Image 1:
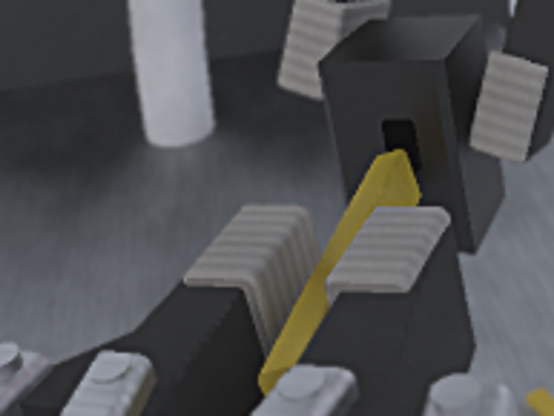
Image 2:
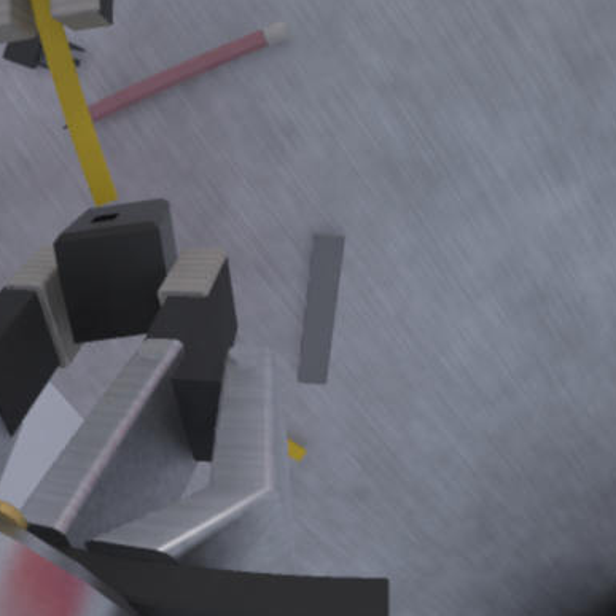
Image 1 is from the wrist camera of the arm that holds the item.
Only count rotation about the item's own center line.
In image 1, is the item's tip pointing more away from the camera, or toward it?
Away
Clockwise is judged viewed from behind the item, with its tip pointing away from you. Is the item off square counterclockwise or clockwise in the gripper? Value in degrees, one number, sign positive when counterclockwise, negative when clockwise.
12
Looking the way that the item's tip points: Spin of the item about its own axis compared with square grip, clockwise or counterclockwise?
Counterclockwise
